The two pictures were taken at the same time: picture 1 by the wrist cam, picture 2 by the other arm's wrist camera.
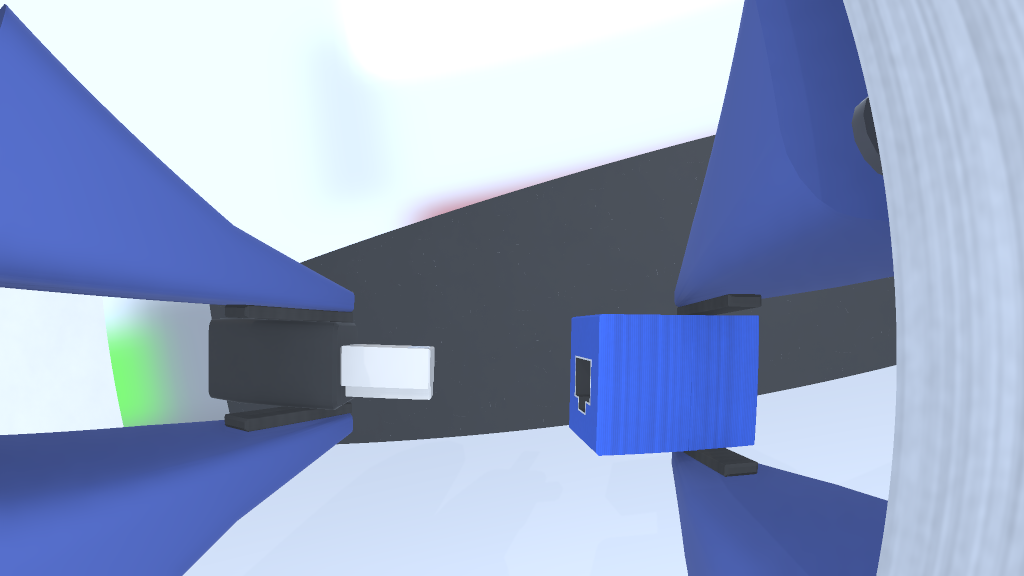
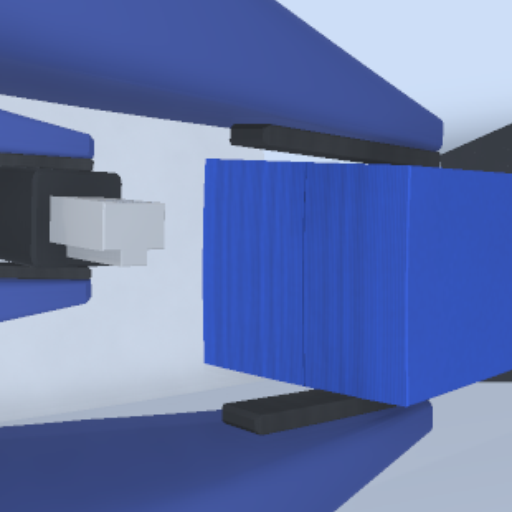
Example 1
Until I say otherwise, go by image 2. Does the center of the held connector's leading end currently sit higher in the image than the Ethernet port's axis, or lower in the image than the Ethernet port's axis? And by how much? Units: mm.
2 mm higher

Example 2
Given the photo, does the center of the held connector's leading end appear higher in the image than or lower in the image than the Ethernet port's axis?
higher

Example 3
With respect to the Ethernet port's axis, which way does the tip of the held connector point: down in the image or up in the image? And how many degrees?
0.0°

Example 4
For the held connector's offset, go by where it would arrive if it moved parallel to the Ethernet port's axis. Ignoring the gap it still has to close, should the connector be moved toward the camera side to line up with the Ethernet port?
No
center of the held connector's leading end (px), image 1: (432, 366)
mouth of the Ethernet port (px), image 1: (582, 379)
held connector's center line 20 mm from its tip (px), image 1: (320, 362)
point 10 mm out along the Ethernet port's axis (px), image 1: (527, 378)
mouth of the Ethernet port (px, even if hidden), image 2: (269, 257)
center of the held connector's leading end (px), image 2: (135, 226)
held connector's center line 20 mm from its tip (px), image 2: (63, 216)
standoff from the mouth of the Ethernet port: 27 mm
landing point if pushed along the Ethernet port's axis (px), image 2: (264, 241)
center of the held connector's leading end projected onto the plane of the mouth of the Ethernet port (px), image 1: (584, 368)

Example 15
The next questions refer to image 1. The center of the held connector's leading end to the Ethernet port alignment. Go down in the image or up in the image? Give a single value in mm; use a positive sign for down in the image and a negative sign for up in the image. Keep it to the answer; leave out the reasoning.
+2

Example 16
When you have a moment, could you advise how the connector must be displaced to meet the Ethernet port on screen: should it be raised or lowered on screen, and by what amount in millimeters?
Lowered, 2 mm
